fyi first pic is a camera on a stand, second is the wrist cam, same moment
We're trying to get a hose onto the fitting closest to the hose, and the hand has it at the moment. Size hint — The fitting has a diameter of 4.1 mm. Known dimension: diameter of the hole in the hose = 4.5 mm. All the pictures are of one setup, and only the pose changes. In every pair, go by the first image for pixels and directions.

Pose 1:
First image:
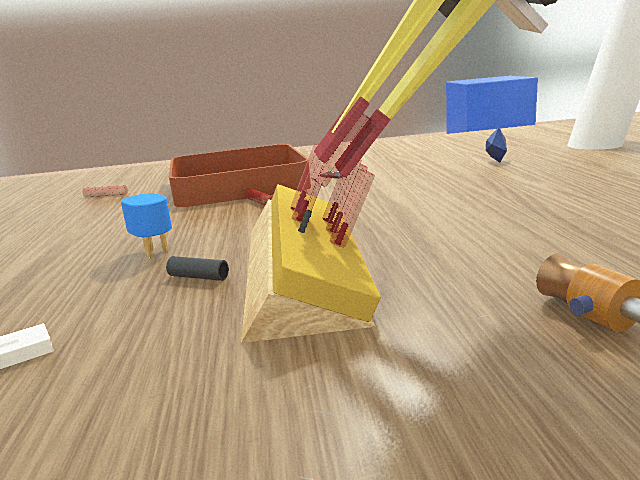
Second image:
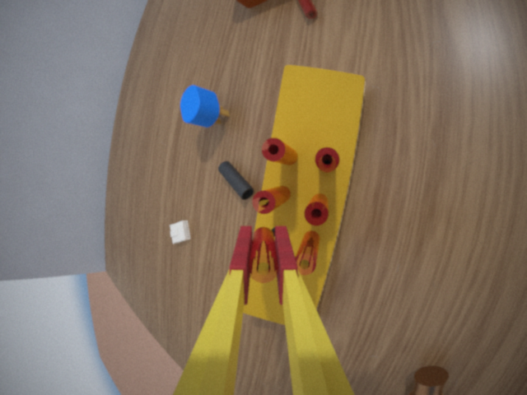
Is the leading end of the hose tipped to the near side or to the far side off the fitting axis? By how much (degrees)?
near side, 6 degrees
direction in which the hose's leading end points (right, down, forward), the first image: [-0.57, 0.81, 0.16]

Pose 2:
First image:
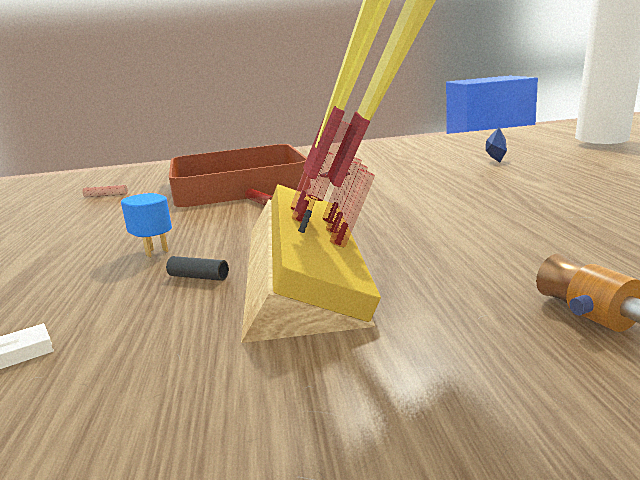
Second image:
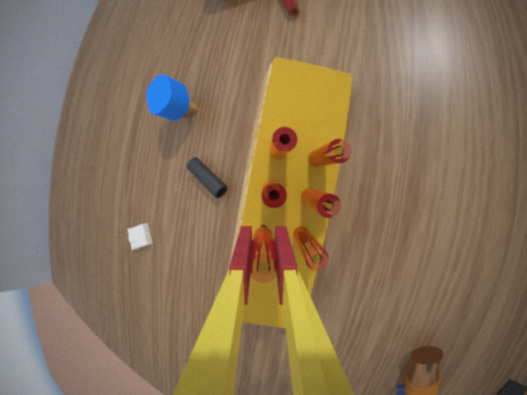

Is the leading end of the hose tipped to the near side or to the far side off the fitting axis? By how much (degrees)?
0 degrees
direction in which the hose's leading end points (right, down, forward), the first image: [-0.36, 0.89, 0.27]

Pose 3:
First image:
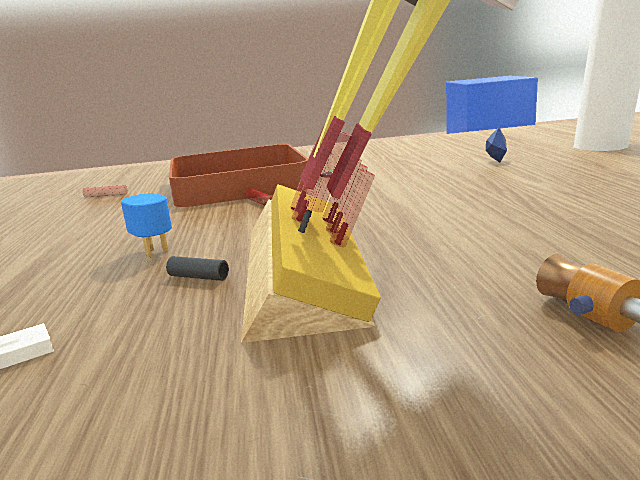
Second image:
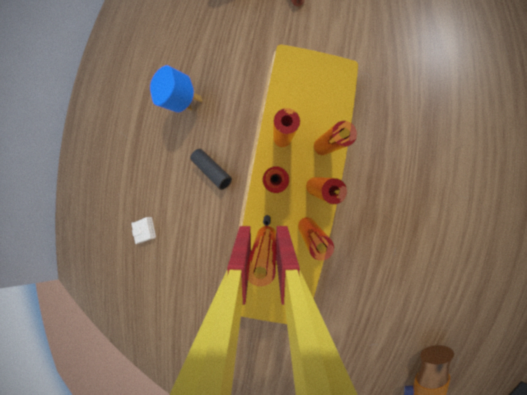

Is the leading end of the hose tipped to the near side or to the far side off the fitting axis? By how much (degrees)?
far side, 3 degrees
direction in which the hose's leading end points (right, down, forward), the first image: [-0.35, 0.88, 0.32]

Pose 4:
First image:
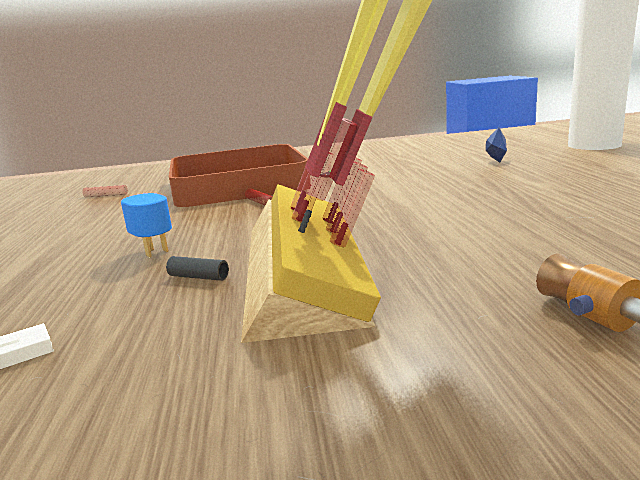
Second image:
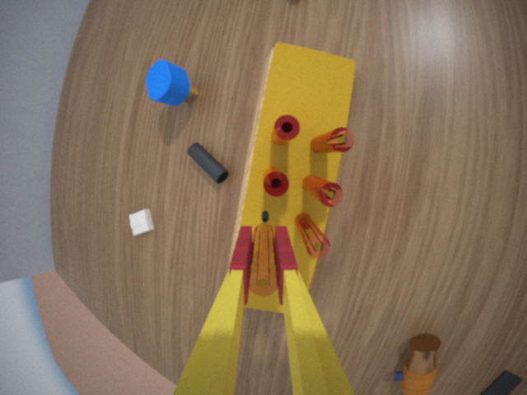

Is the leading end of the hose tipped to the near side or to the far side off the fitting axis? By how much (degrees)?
far side, 6 degrees
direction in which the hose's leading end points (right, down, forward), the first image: [-0.38, 0.85, 0.37]

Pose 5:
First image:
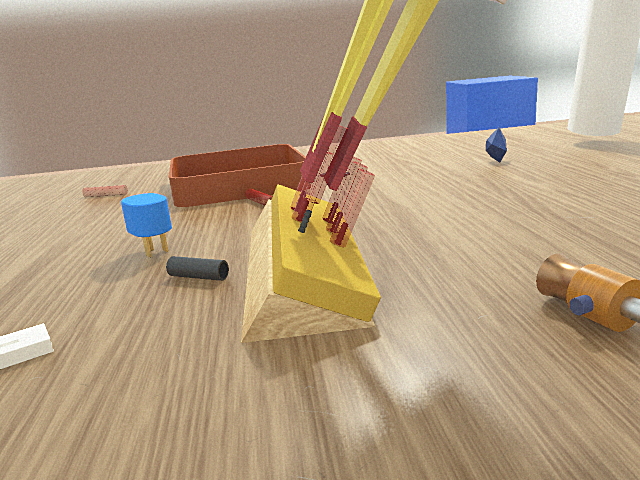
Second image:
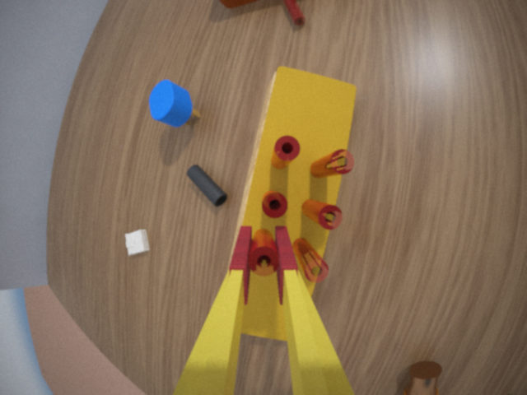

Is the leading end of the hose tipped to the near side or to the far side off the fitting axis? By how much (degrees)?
near side, 2 degrees
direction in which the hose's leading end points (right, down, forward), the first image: [-0.36, 0.90, 0.24]

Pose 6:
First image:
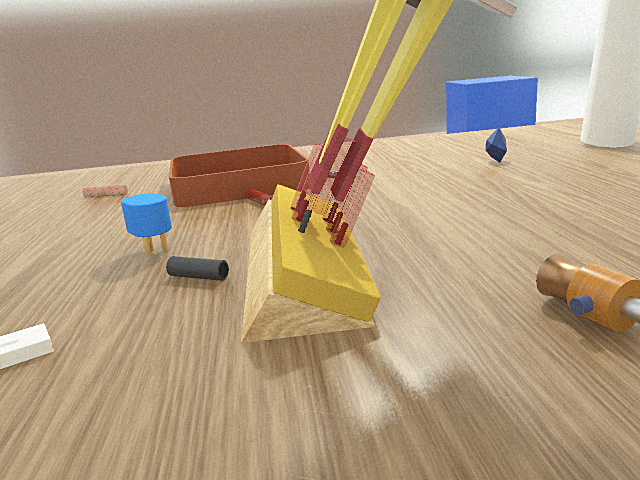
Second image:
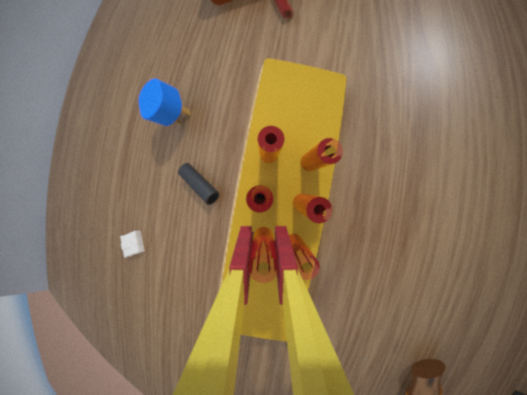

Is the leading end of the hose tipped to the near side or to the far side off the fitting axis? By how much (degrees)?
far side, 2 degrees
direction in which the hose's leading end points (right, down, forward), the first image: [-0.37, 0.88, 0.30]
